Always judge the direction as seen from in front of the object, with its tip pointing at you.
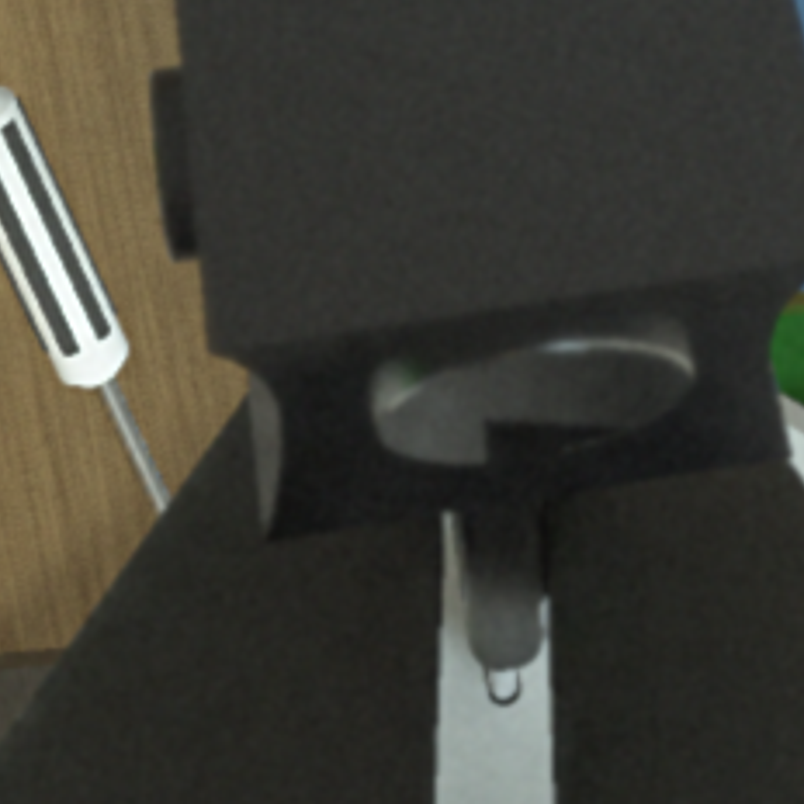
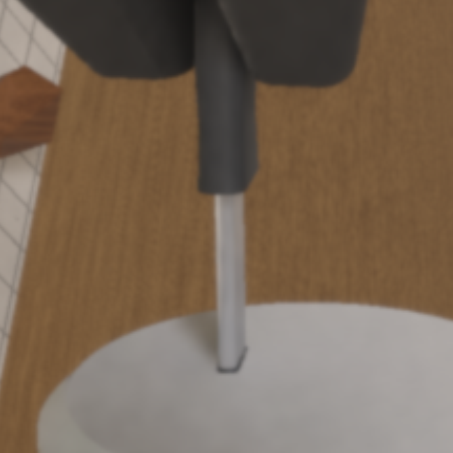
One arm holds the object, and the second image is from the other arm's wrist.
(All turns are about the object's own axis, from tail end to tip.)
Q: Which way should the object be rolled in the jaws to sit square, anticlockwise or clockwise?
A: Anticlockwise
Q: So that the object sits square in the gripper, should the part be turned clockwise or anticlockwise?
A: Anticlockwise
